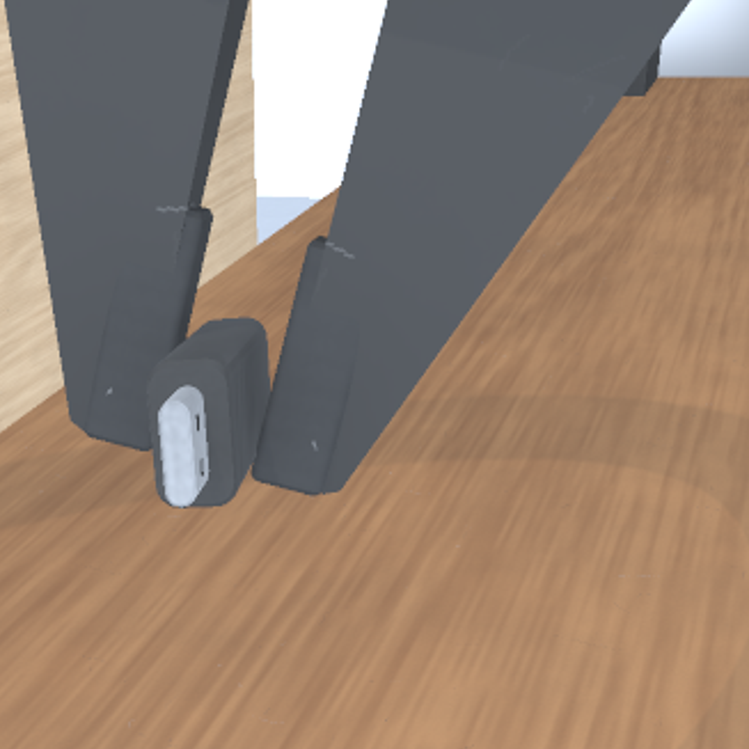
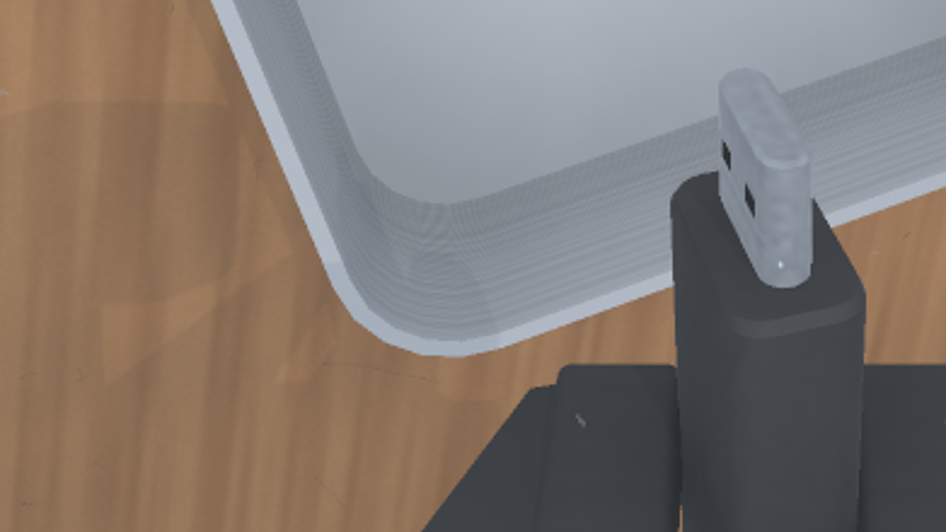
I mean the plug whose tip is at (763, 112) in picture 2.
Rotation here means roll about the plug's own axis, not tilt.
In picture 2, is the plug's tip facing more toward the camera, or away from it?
Toward

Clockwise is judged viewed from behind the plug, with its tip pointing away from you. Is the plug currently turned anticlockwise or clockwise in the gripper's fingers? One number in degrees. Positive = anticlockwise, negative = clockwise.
-18

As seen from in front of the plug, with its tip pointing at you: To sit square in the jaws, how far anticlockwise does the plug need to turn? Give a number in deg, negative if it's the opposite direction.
-18
